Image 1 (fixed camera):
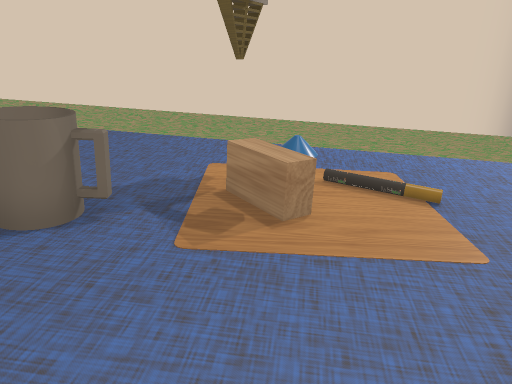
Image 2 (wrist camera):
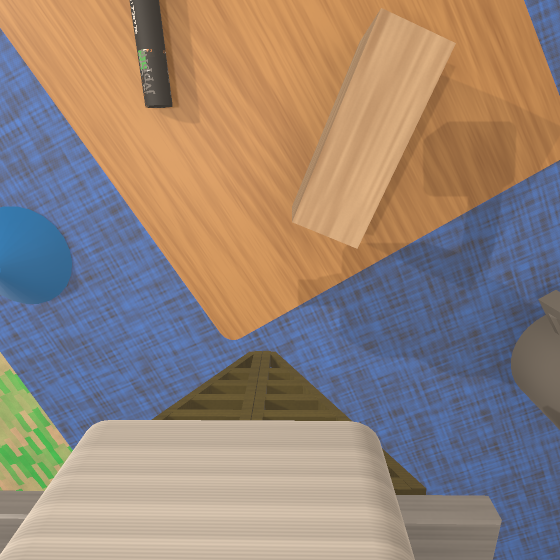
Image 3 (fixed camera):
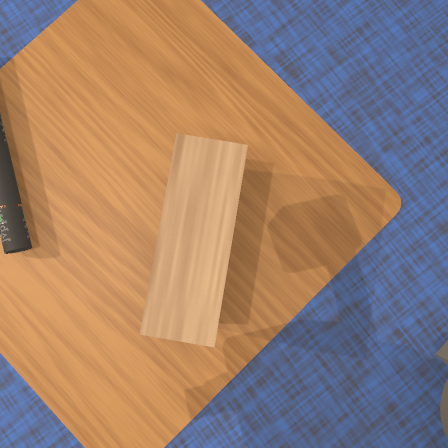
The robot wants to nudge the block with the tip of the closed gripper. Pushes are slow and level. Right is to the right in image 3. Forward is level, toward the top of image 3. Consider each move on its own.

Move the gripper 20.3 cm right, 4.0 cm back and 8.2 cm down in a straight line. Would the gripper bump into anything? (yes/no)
yes

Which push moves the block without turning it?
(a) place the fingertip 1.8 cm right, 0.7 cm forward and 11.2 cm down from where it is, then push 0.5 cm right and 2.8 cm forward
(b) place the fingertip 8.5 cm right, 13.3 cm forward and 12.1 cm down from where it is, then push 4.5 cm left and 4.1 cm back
(a)

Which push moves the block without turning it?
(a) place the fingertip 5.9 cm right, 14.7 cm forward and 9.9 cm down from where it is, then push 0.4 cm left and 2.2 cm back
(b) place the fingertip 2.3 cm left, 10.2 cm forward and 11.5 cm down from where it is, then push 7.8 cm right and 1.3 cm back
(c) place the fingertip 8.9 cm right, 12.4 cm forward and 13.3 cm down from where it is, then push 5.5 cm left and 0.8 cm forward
(a)

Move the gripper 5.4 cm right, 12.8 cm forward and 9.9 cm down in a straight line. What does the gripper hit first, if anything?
The block
